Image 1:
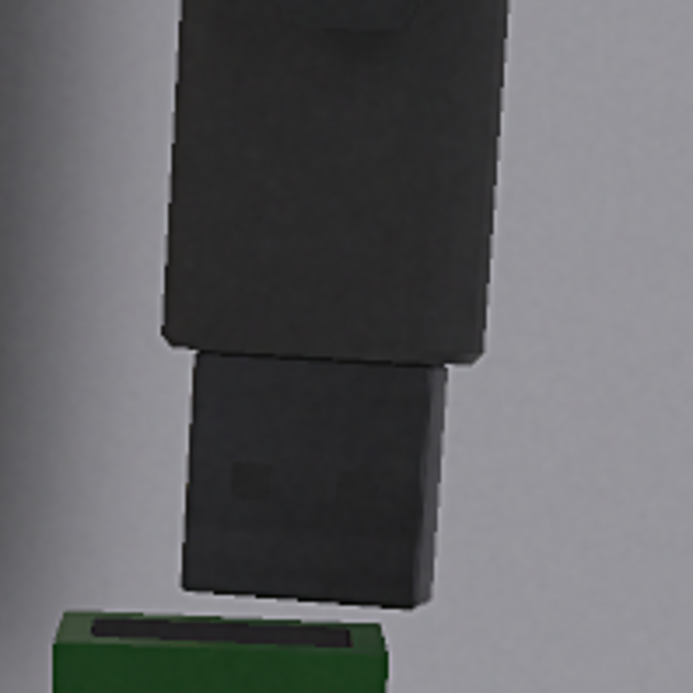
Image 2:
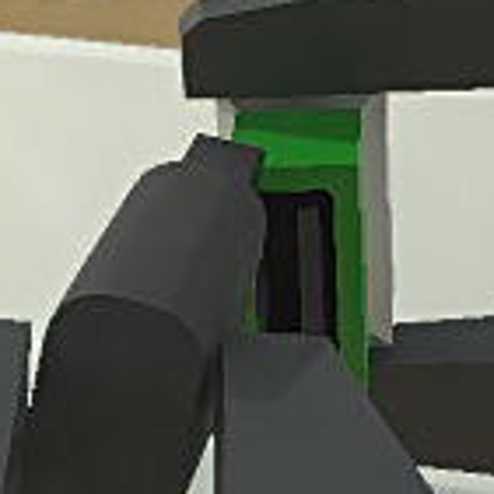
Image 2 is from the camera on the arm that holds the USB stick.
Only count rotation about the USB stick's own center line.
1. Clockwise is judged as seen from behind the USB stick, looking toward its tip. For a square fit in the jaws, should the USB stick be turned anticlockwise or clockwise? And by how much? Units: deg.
anticlockwise, 9°
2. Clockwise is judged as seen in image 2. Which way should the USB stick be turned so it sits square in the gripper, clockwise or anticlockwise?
anticlockwise
